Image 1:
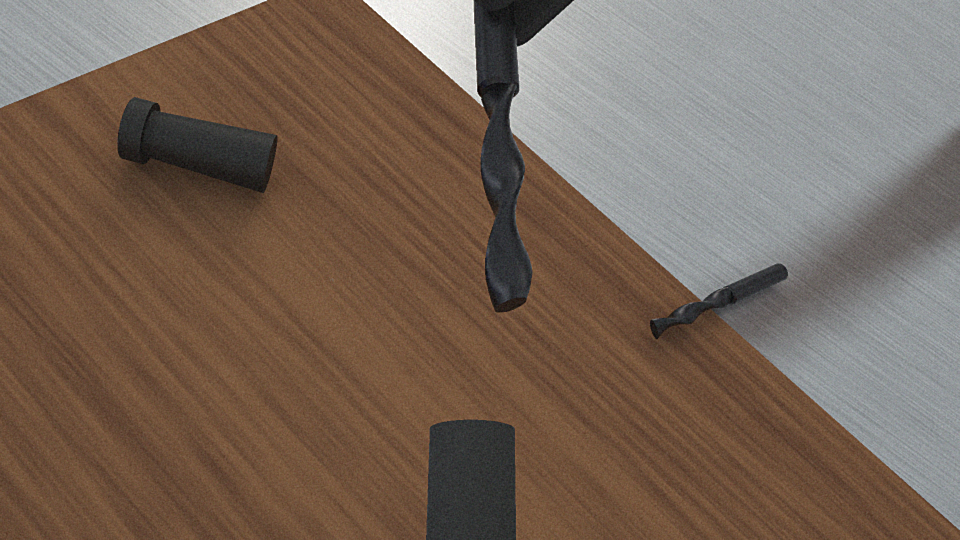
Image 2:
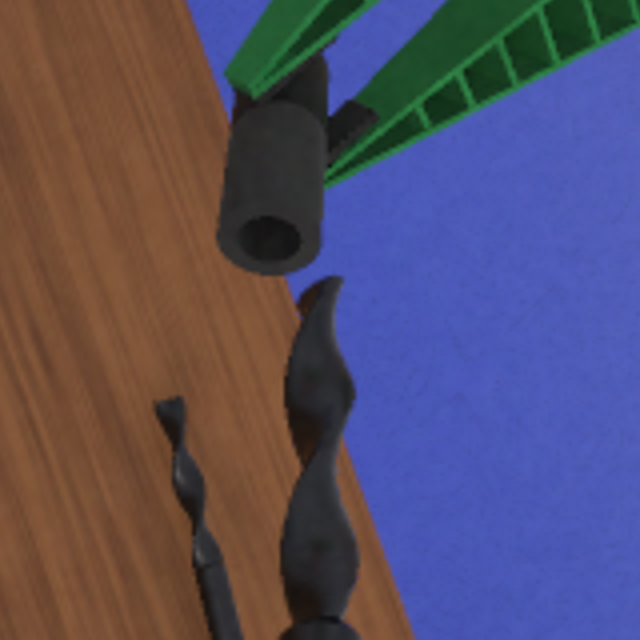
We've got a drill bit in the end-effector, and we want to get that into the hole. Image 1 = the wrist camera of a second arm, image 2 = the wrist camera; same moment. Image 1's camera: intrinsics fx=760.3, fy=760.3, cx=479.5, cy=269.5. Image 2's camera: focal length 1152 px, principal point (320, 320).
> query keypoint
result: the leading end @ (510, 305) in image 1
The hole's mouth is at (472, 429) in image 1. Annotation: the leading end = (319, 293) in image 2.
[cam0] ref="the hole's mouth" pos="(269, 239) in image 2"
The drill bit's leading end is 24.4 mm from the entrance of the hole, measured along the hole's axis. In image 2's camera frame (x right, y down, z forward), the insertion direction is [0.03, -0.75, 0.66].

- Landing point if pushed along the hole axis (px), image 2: (324, 188)
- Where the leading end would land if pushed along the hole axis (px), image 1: (511, 415)
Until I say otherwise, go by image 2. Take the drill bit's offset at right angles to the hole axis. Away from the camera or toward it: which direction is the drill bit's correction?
Away from the camera.
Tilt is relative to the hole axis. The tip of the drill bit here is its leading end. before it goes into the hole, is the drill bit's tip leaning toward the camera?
yes
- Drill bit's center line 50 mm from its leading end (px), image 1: (499, 114)
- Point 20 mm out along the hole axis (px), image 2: (261, 324)
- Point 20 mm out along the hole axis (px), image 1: (473, 343)
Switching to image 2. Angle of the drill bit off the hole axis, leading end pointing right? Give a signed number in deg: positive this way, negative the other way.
-2
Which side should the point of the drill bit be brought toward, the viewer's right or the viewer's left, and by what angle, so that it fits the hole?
The viewer's right, 2°
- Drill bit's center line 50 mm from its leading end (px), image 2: (319, 587)
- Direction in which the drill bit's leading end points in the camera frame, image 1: [0.04, 0.92, -0.39]
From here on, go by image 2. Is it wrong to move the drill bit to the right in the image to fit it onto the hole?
Yes
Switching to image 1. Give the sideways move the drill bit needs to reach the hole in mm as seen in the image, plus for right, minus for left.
-8 mm
